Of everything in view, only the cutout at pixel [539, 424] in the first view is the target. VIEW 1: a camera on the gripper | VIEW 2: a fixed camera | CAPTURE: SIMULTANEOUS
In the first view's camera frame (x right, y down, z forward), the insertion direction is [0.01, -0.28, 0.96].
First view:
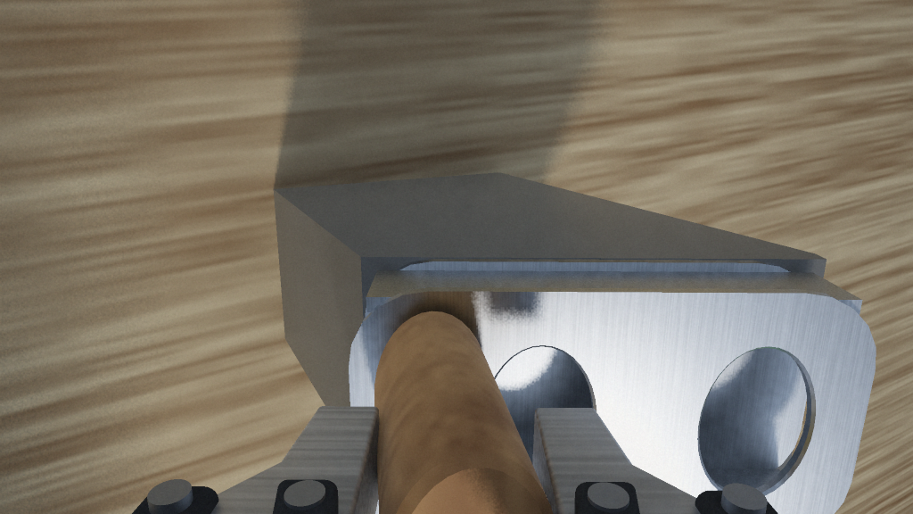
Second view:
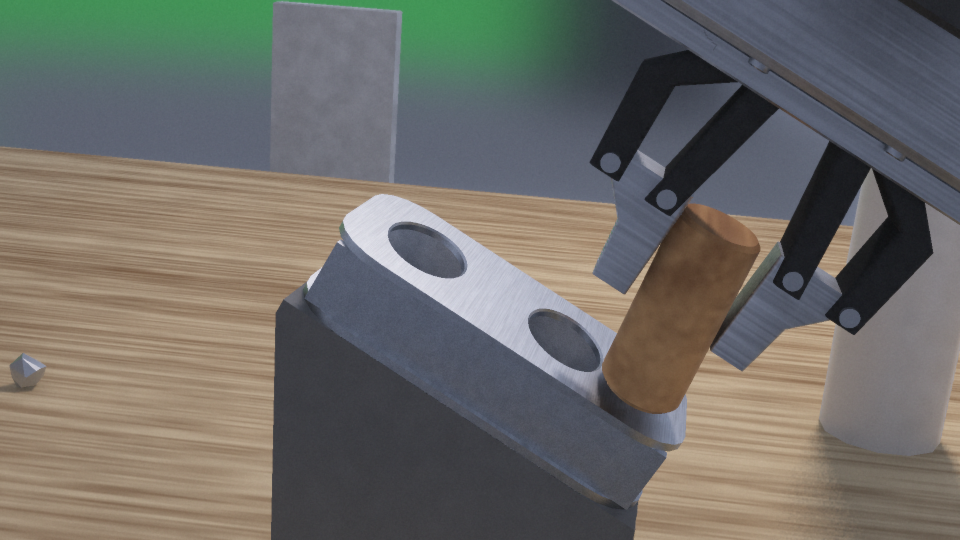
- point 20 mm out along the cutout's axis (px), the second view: (609, 276)
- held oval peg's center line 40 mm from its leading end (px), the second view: (711, 243)
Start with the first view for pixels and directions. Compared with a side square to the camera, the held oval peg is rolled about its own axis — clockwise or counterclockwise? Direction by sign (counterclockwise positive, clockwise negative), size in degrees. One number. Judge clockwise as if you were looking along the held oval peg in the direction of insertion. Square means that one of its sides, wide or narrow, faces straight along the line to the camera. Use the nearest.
-11
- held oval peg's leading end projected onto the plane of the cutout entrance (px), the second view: (631, 396)
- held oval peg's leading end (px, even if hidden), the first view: (431, 390)
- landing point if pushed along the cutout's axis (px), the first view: (432, 382)
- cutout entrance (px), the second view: (566, 339)
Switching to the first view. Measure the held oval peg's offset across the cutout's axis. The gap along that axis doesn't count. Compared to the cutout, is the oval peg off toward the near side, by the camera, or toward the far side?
Toward the near side, 10.9 mm.
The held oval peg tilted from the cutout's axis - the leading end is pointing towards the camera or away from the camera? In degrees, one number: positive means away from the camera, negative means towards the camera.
-1
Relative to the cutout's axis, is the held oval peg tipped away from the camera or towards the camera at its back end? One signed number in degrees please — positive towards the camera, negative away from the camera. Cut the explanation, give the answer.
-1
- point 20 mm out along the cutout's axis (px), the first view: (554, 491)
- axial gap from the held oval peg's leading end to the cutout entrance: 3.3 mm
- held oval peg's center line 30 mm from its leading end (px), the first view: (455, 495)
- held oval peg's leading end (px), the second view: (639, 386)
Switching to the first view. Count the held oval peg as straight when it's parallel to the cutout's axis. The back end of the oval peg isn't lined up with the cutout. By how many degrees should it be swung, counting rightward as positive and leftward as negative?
-9°
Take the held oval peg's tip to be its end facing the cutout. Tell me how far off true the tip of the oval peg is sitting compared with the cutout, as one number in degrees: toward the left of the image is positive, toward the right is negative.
9°
